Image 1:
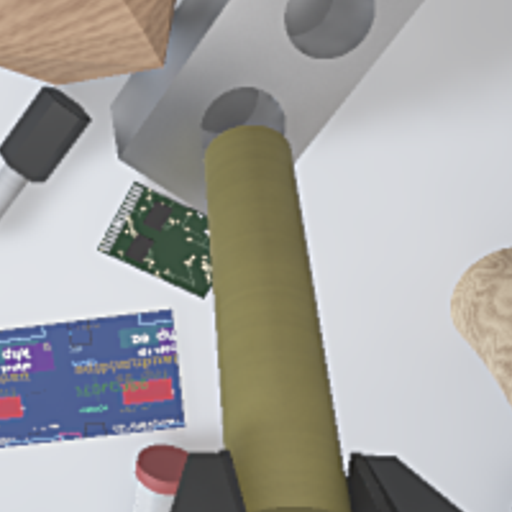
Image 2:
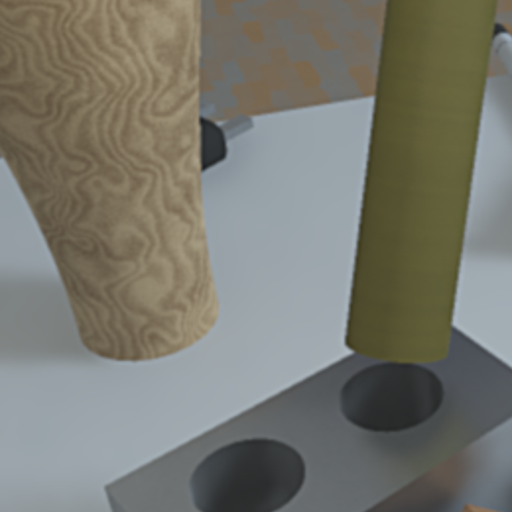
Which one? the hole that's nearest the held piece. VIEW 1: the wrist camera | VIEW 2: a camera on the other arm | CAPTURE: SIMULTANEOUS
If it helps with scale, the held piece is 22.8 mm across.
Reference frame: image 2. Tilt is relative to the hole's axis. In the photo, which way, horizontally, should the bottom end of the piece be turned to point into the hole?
Right
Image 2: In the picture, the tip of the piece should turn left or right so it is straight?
right
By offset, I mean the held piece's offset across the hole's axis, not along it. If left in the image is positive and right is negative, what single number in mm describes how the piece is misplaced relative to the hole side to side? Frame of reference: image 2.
-2 mm
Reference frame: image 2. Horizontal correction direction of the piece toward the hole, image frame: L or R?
L
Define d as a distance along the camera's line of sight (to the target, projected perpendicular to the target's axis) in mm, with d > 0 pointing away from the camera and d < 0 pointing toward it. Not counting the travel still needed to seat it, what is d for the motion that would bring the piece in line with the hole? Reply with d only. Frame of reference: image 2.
-5
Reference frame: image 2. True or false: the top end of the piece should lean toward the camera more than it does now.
True
